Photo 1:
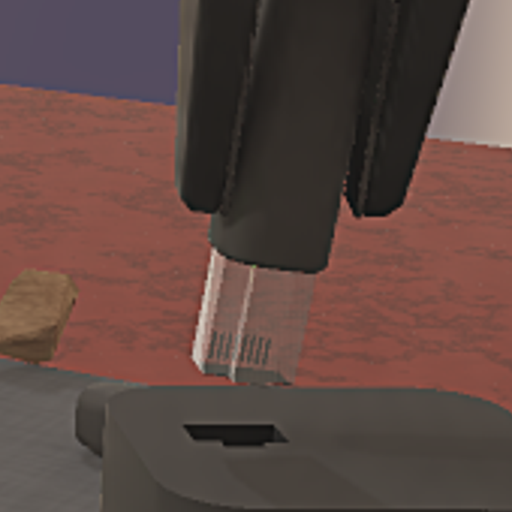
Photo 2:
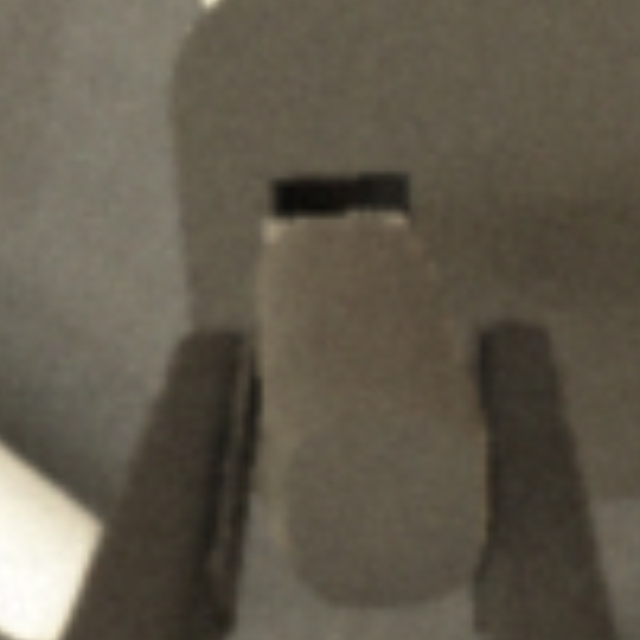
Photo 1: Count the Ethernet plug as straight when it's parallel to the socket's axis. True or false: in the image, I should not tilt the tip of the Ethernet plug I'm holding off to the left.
True
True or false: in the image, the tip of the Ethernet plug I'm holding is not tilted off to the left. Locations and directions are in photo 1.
False
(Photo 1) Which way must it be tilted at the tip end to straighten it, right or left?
right
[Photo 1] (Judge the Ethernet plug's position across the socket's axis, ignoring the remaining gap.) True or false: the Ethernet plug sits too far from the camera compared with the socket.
False
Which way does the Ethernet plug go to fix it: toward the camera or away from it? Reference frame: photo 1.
Away from the camera, 1.1 mm.
